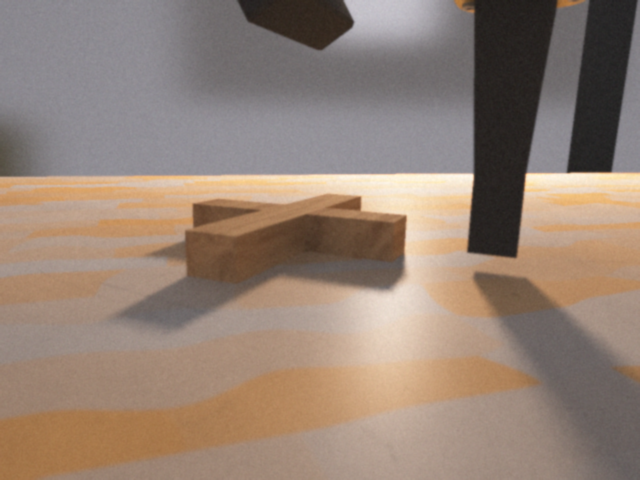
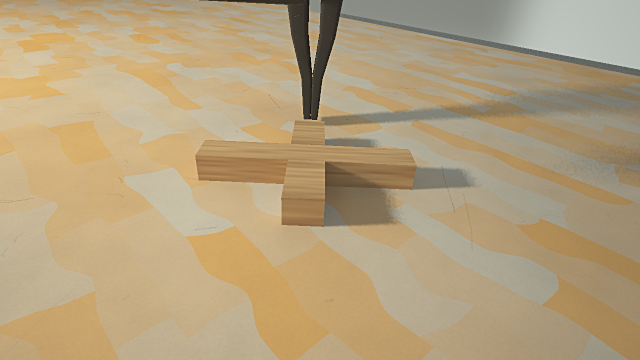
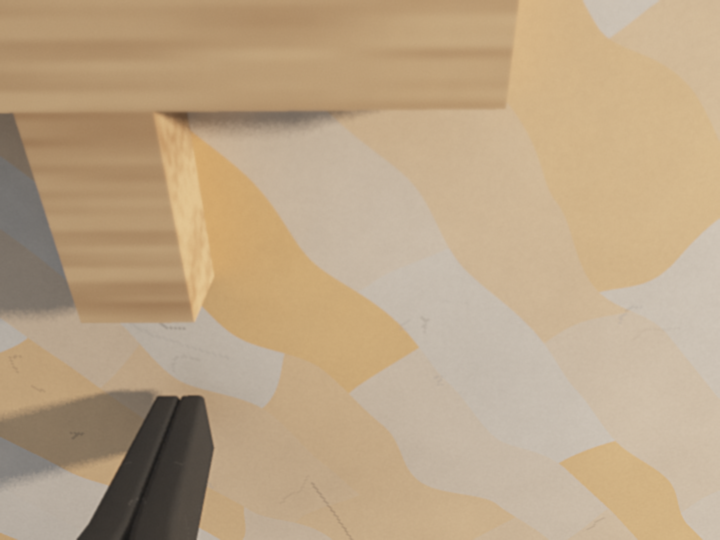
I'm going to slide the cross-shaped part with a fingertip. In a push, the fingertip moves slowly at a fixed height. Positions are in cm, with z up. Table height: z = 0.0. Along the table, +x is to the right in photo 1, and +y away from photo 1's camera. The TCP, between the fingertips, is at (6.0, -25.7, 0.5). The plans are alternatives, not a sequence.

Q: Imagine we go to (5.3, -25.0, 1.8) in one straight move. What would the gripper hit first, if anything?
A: Nothing

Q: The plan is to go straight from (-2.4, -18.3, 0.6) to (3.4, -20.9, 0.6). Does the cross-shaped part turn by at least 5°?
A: Yes

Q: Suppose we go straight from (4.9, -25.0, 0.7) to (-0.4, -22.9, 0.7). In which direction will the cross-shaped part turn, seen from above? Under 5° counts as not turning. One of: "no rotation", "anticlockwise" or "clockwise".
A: no rotation

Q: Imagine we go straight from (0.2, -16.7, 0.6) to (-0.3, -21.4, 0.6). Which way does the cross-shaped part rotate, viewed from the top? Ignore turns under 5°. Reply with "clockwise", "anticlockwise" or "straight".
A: clockwise

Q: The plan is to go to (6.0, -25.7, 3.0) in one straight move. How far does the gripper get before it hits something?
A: All the way

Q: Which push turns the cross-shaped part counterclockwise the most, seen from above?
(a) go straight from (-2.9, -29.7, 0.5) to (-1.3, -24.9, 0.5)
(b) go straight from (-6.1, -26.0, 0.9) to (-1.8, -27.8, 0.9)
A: (b)

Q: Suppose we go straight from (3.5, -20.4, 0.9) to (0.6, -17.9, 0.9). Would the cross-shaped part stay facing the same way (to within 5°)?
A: No.

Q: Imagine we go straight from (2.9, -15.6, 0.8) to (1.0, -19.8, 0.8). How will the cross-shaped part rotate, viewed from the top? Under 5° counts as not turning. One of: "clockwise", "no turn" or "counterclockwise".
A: no turn

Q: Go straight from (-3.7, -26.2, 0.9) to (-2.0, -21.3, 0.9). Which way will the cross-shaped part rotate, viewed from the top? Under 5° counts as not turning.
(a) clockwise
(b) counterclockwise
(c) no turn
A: a

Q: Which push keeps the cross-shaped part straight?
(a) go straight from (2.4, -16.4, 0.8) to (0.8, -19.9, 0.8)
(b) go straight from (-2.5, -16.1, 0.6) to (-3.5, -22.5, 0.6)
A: (a)
